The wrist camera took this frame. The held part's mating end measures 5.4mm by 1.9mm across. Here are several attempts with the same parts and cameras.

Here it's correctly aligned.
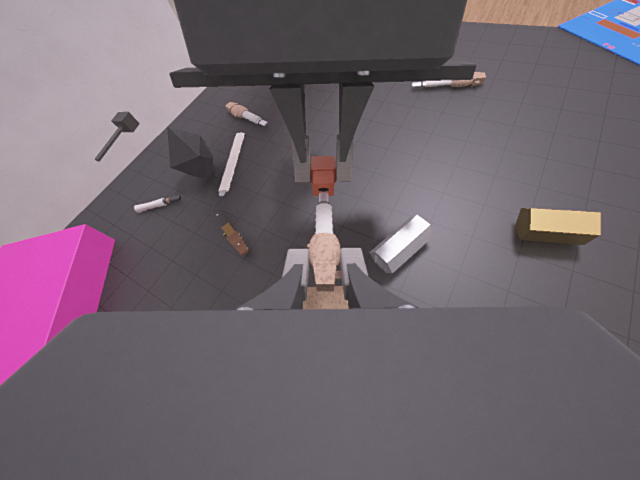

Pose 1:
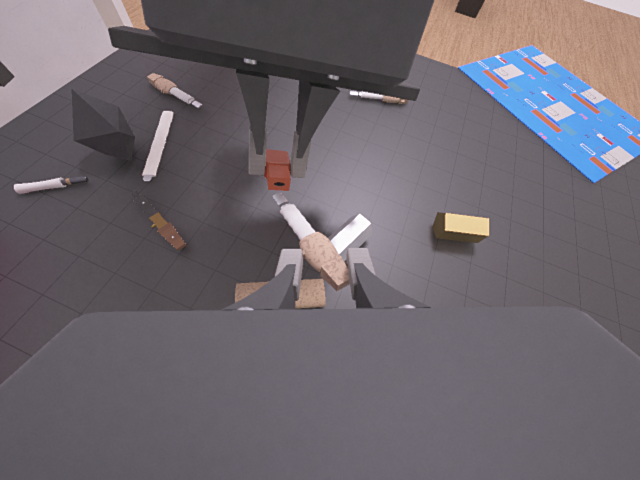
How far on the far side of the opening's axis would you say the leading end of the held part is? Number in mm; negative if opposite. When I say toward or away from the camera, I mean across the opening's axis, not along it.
-2.7

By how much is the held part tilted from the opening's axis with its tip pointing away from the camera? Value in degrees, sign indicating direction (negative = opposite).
-4.3
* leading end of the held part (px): (277, 194)
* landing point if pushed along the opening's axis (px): (275, 180)

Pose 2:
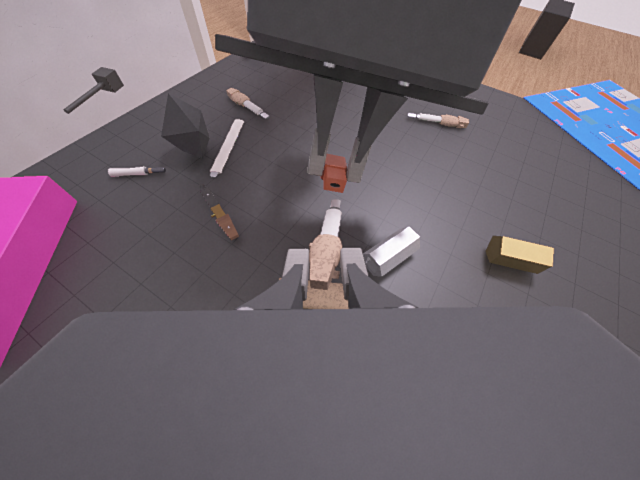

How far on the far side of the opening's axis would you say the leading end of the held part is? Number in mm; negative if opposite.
3.3

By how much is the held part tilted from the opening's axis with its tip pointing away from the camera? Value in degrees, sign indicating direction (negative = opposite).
3.6
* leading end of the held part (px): (336, 200)
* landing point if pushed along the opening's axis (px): (335, 190)

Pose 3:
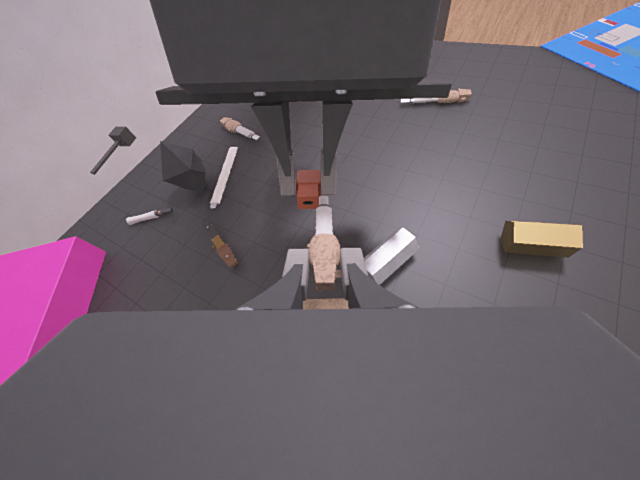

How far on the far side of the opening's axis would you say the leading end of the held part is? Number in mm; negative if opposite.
-4.3

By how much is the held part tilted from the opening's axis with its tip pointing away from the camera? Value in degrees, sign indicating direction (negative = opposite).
0.5
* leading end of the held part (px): (323, 197)
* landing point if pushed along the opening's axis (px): (323, 197)

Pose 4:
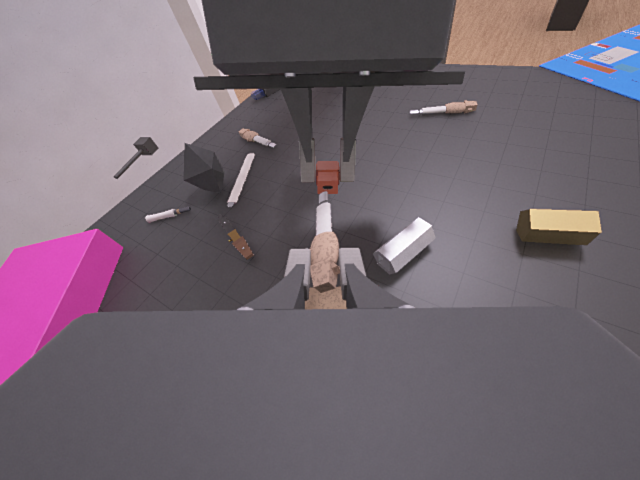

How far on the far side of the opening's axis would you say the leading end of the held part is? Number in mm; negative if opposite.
-1.9

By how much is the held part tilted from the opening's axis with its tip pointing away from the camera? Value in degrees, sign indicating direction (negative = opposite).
-8.7
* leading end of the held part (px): (323, 193)
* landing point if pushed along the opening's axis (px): (323, 184)

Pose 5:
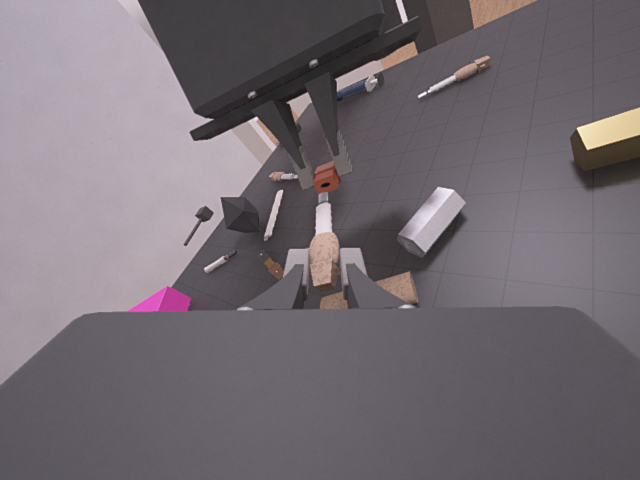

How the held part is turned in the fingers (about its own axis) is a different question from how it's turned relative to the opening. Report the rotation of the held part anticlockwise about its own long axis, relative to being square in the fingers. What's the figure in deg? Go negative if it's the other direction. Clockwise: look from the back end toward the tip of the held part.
21.8

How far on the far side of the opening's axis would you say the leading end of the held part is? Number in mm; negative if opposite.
1.1

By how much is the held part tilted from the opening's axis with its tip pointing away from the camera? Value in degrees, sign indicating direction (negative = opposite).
-13.5
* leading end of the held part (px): (323, 193)
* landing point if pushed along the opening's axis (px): (325, 187)

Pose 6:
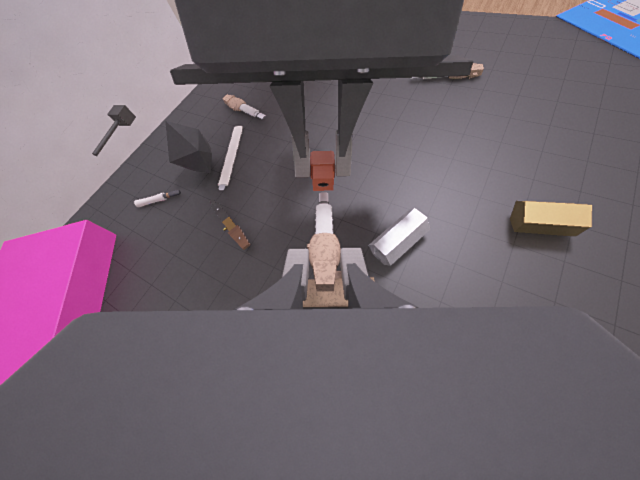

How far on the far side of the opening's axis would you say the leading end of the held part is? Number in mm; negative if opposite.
0.0

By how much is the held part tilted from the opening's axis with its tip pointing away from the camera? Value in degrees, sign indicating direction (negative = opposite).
1.9
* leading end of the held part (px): (323, 193)
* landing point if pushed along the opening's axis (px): (323, 184)
